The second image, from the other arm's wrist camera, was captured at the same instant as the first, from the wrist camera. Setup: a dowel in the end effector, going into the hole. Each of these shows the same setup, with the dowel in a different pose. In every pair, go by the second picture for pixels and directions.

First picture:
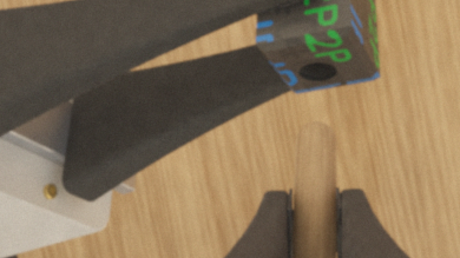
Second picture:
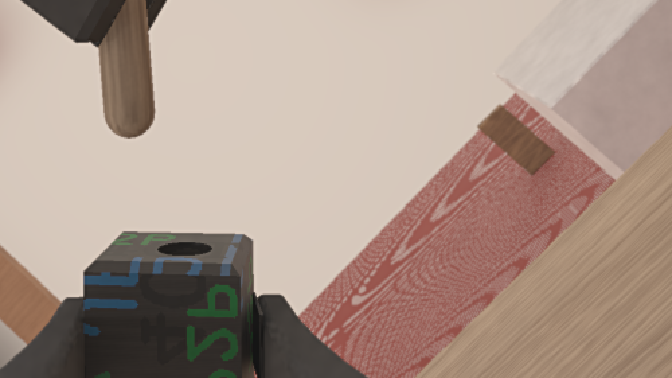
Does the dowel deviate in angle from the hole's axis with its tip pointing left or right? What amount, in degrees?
right, 4 degrees
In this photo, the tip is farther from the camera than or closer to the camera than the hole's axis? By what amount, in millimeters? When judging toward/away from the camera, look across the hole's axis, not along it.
farther, 5 mm
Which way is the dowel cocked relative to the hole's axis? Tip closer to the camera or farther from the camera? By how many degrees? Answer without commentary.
0 degrees

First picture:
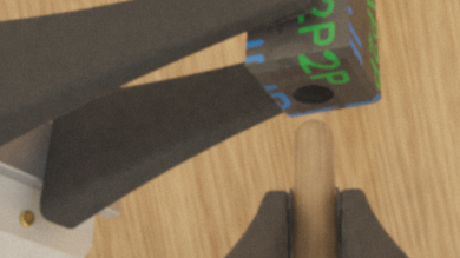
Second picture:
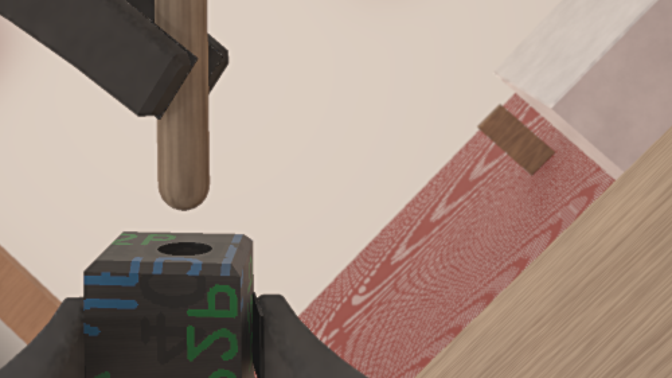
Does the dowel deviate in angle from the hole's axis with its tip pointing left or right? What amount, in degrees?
0 degrees
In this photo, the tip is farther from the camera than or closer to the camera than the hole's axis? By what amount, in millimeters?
0 mm
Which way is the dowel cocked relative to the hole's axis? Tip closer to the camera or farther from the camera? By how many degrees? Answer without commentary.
0 degrees

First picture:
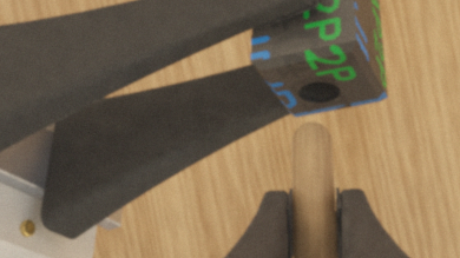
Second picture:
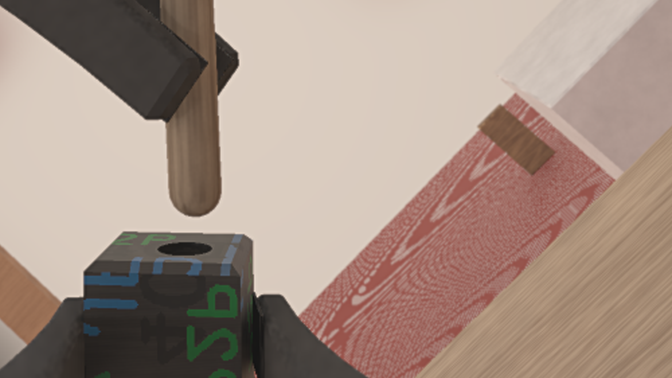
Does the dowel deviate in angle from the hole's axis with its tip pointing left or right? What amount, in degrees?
right, 2 degrees
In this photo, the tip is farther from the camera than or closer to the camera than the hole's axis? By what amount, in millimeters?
closer, 3 mm
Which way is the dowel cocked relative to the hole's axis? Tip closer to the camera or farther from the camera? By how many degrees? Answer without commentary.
closer, 2 degrees
